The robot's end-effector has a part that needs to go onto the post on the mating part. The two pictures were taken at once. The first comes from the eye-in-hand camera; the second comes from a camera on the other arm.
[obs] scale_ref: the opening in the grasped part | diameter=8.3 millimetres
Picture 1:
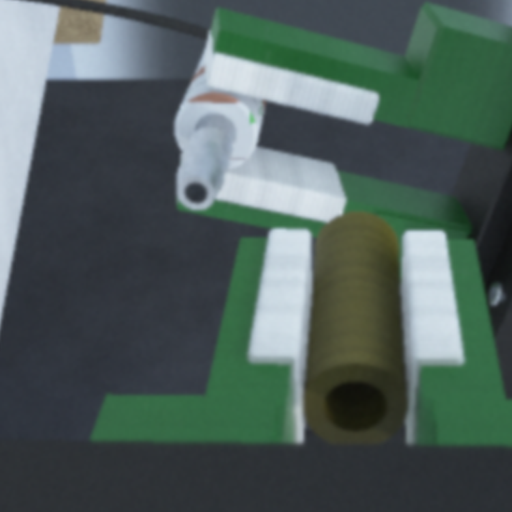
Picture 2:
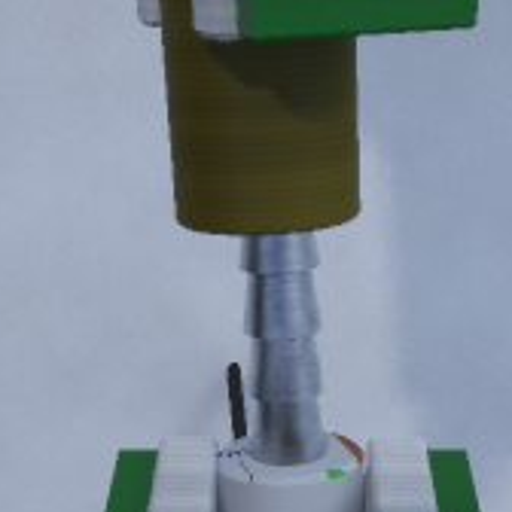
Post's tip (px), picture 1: [196, 192]
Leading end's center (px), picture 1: [357, 248]
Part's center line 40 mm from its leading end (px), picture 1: [355, 399]
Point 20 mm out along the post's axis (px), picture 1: [176, 253]
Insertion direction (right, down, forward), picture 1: [0.01, -0.54, 0.84]
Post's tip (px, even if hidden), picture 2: [276, 202]
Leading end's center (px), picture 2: [268, 218]
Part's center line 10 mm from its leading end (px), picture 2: [261, 77]
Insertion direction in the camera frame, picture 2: [0.05, 0.92, 0.40]
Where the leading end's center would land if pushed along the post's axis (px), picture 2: [270, 265]
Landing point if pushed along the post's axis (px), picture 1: [357, 237]
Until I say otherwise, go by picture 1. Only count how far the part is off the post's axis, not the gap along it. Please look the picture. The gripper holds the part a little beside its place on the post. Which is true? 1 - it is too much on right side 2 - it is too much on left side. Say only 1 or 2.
1
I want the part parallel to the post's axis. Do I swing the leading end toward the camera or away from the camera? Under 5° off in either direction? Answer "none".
none
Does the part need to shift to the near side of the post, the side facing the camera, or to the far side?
near
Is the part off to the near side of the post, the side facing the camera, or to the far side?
far
